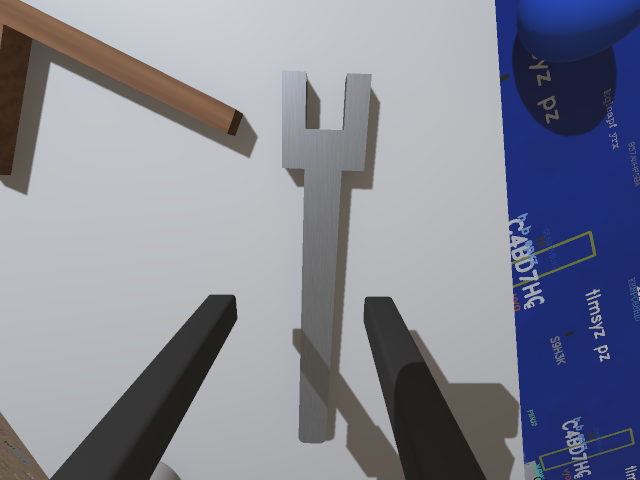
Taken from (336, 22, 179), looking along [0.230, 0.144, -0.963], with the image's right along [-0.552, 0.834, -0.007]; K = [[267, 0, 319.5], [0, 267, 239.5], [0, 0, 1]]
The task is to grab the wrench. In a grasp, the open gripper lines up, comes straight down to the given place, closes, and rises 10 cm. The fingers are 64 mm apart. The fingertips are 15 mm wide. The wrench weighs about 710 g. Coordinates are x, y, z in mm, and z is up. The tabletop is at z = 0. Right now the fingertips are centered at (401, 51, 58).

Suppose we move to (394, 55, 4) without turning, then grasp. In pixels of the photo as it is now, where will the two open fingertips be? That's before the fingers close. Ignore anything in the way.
(270, 263) and (361, 264)

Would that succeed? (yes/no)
yes
